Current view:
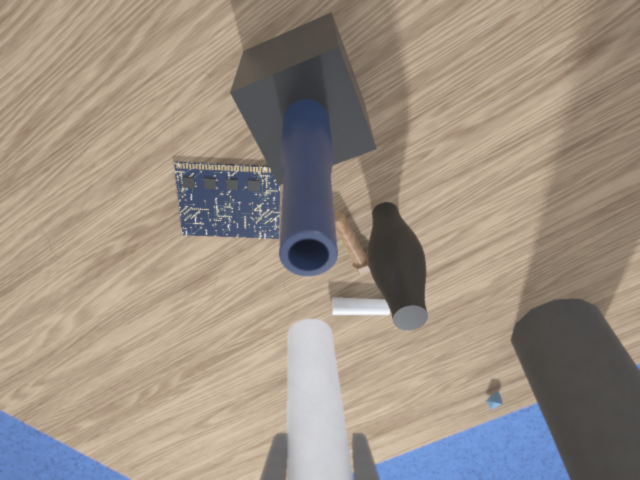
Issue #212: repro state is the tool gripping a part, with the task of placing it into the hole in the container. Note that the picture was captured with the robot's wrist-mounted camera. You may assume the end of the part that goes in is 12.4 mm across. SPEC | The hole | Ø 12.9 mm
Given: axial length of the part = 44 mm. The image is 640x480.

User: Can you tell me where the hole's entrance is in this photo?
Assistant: x=308, y=255

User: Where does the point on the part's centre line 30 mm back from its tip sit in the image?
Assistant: x=317, y=443

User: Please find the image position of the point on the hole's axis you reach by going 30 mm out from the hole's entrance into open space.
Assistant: x=309, y=326

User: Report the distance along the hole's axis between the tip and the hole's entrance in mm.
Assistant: 32.6 mm

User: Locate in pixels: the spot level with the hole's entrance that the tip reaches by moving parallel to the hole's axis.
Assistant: x=308, y=255

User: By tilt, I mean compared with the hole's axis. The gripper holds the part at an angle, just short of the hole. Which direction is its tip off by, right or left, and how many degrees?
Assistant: Left, 2 degrees

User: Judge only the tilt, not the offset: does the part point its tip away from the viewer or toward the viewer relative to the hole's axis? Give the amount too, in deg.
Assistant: Toward, 1°
